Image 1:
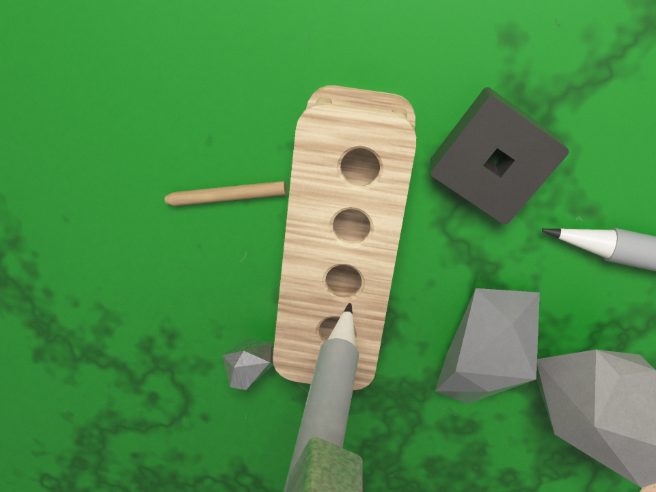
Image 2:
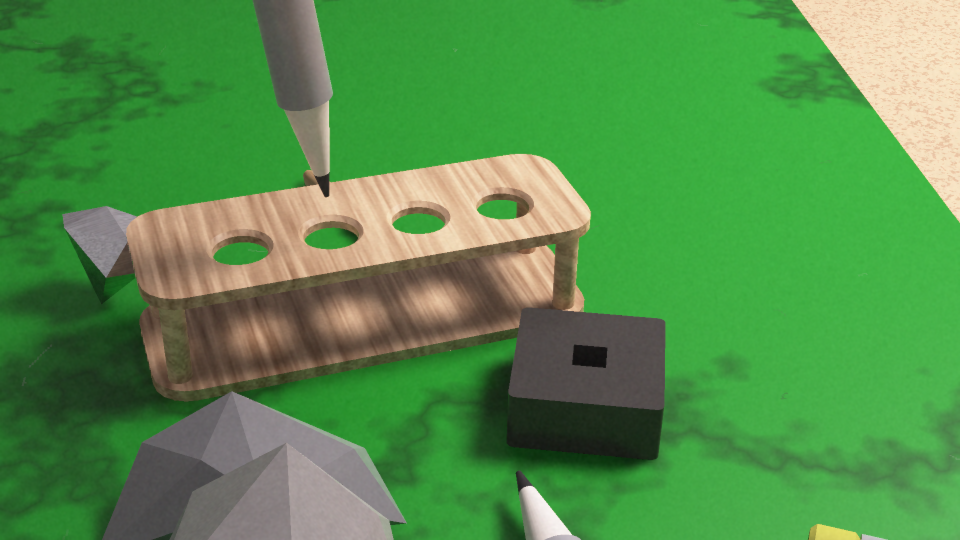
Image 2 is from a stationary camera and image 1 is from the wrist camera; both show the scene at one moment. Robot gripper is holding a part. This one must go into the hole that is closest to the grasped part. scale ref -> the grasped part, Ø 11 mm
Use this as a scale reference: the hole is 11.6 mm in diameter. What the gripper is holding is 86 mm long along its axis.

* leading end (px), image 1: [349, 304]
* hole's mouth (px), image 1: [343, 282]
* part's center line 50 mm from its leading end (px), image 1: [322, 430]
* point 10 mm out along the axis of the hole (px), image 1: [340, 298]
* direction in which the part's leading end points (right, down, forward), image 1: [0.16, -0.54, 0.83]
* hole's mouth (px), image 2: [330, 231]
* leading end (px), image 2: [326, 195]
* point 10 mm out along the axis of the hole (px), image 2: [328, 190]
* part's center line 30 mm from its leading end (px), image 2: [296, 61]
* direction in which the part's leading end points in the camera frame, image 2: [0.13, 0.82, 0.56]
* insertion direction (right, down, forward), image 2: [-0.02, 0.83, 0.56]
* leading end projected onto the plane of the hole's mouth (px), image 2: [329, 239]
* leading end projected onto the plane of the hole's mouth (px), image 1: [352, 287]
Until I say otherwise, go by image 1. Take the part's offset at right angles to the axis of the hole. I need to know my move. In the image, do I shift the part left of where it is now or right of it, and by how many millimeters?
Left of it, 3.0 mm
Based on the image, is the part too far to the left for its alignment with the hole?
No
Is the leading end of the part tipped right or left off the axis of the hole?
right
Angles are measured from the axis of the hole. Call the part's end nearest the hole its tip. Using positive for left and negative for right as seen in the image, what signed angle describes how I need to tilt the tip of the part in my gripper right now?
2.4°
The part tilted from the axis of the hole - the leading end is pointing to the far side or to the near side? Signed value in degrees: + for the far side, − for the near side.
-8.0
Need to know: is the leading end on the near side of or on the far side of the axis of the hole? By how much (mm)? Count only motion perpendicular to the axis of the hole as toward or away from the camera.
far side, 1.1 mm
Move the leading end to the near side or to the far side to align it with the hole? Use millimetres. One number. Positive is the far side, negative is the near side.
-1.1
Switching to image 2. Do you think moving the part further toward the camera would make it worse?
Yes
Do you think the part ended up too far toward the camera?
Yes
